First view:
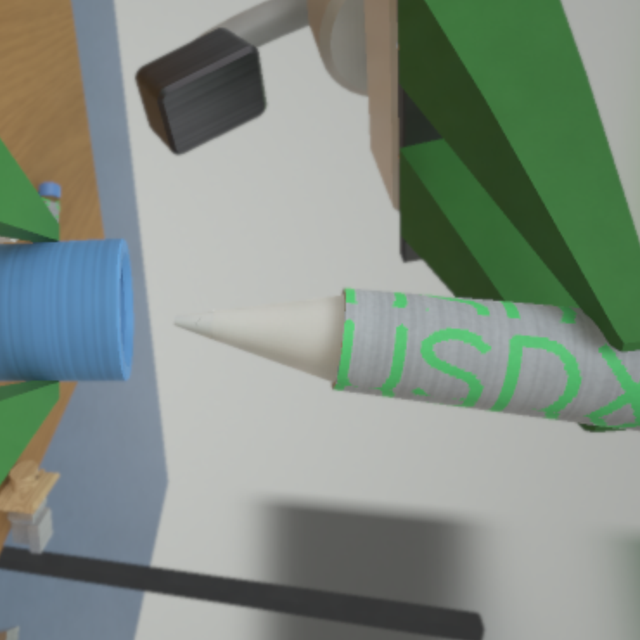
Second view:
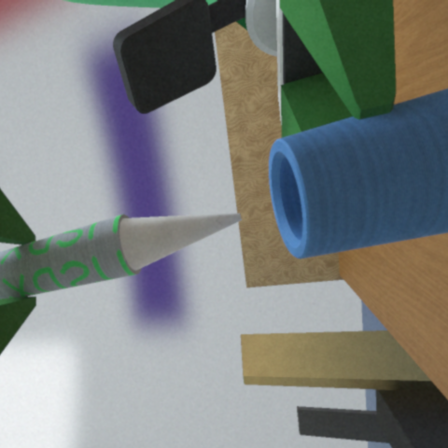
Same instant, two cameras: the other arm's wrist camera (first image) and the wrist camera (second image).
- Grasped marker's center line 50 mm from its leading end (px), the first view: (461, 352)
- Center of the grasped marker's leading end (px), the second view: (240, 216)
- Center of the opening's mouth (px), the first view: (127, 309)
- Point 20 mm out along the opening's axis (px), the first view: (228, 307)
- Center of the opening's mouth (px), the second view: (285, 200)
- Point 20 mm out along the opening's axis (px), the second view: (197, 221)
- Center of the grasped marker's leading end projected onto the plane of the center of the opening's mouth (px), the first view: (126, 321)
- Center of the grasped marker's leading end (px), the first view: (175, 320)
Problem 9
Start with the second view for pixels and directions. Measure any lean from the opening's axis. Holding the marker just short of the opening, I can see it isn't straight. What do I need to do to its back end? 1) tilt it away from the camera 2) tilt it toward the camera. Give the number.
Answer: 2
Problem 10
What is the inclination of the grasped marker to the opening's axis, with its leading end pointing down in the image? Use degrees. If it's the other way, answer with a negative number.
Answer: -1
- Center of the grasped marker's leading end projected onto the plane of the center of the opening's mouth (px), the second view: (284, 206)
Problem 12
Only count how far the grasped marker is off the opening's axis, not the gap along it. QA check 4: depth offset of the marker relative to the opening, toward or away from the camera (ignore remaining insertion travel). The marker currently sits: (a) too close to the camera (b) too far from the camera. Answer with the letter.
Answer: b
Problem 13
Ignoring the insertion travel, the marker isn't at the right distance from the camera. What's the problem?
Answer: It's too far from the camera.
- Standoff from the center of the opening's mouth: 10 mm
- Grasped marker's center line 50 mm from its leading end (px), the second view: (75, 258)
